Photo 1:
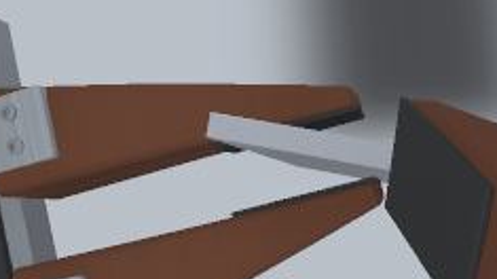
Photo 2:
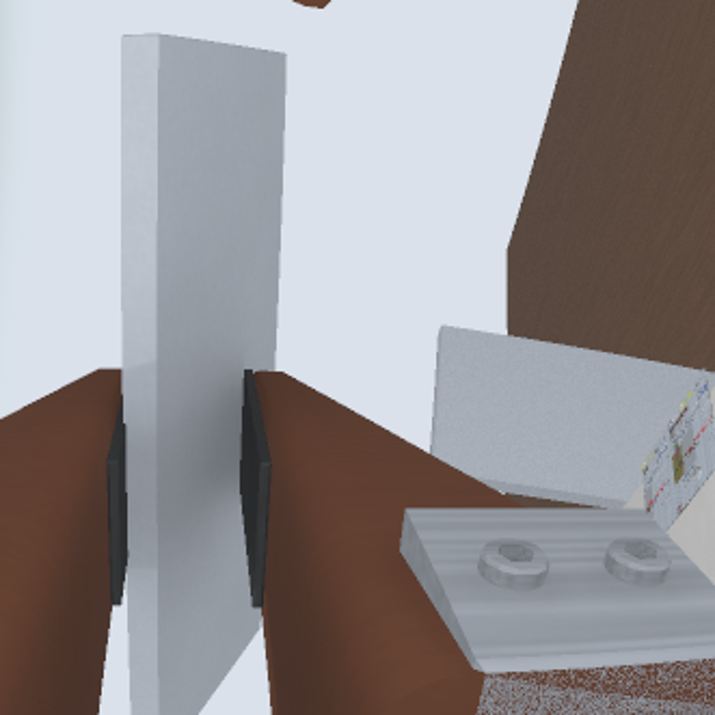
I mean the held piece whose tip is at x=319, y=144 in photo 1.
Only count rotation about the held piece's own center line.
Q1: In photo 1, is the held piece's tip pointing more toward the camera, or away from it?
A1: Toward

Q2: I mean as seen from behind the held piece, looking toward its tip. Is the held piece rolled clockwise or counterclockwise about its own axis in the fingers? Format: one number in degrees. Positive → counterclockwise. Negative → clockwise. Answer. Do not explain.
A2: 25
